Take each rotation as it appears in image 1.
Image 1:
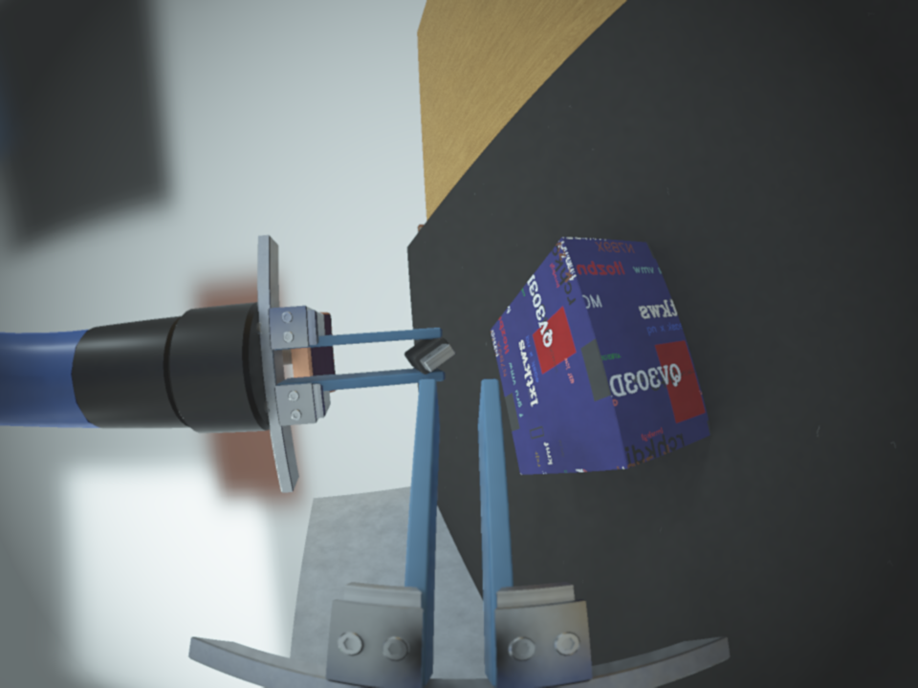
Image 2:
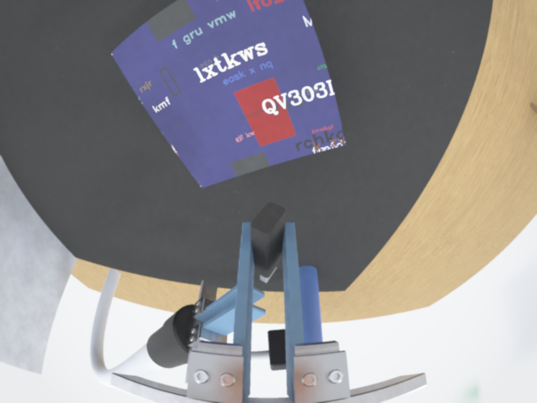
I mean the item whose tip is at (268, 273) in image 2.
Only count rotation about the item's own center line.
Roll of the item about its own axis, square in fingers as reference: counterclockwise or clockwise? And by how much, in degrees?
Counterclockwise, 30.9°
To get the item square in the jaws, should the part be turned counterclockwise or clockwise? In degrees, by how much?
Clockwise, 30.9°
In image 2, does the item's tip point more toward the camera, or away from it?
Away
